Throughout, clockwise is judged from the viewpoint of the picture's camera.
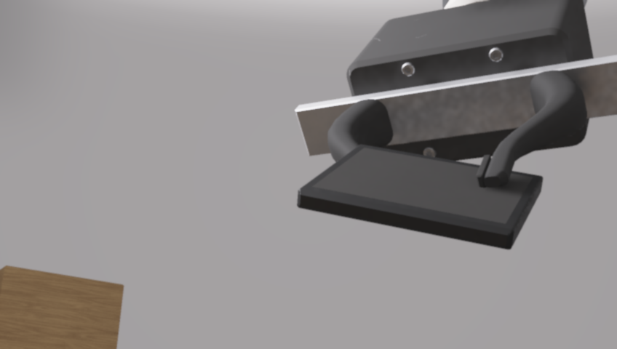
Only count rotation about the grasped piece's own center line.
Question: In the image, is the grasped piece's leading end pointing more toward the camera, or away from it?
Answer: toward

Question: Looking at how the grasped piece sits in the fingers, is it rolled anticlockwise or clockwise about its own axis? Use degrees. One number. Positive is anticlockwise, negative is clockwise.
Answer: -17
